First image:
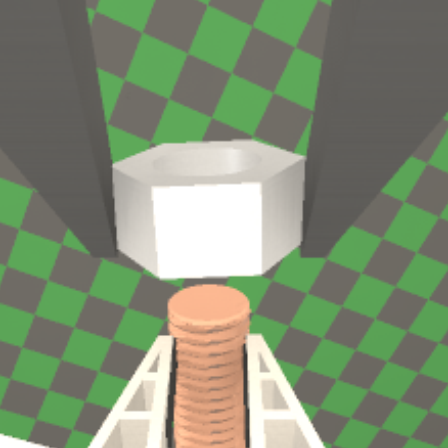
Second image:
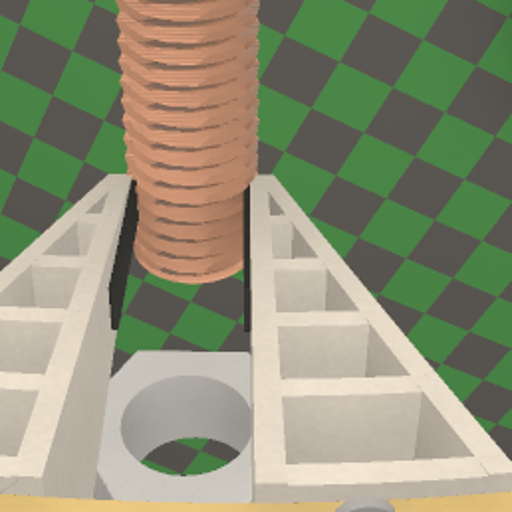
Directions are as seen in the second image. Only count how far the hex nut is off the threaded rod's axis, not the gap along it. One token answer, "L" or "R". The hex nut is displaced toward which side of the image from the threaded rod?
L
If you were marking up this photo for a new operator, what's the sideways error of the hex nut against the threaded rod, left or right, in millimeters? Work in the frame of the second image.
Left, 2.5 mm
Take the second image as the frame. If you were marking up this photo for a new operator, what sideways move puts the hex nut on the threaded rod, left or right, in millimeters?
Right, 2.5 mm
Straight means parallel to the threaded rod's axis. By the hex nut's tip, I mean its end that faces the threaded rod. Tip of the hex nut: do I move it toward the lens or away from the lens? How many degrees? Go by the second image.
Away from the lens, 3°
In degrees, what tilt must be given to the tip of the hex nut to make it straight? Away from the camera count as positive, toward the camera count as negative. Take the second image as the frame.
+3°
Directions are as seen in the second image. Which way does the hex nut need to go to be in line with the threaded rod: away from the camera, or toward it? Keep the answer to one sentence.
It needs to go away from the camera.
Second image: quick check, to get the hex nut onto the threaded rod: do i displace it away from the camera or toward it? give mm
away from the camera, 17.9 mm
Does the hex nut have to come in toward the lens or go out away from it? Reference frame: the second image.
out
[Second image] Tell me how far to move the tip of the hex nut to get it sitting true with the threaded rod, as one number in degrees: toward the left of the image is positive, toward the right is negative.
-2°
